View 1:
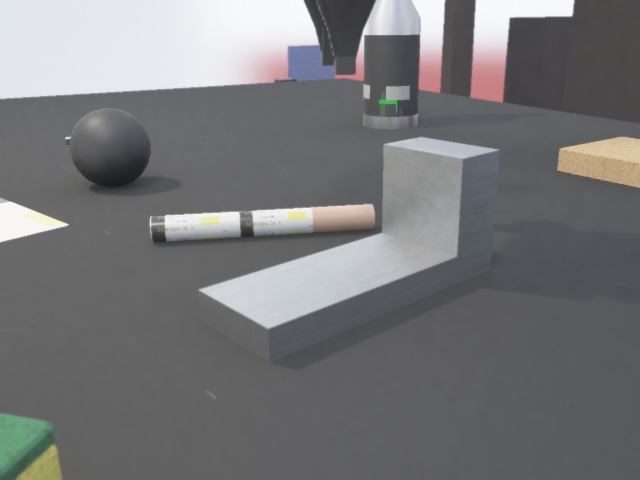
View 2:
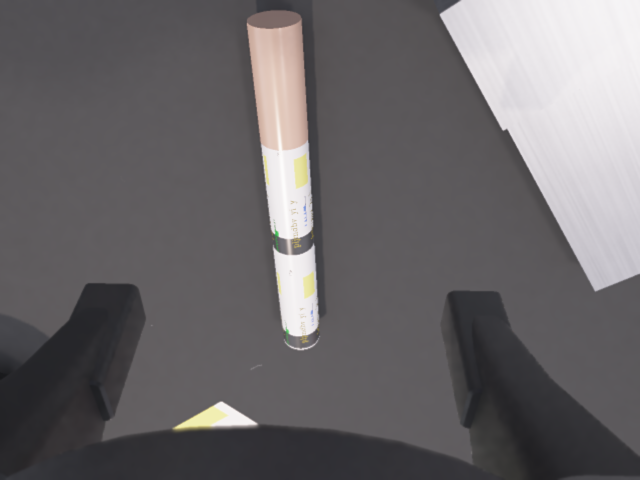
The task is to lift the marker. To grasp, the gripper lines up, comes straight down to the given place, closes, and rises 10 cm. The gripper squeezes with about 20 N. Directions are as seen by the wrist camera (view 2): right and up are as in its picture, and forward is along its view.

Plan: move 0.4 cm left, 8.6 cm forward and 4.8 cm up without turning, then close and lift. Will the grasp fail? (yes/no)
no

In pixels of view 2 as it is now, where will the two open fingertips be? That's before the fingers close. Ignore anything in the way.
(207, 136) and (378, 140)

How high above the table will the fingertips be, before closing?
0.6 cm

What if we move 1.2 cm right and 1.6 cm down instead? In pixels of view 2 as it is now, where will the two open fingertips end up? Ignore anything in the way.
(202, 384) and (501, 391)

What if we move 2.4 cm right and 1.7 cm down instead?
(263, 387) and (562, 393)
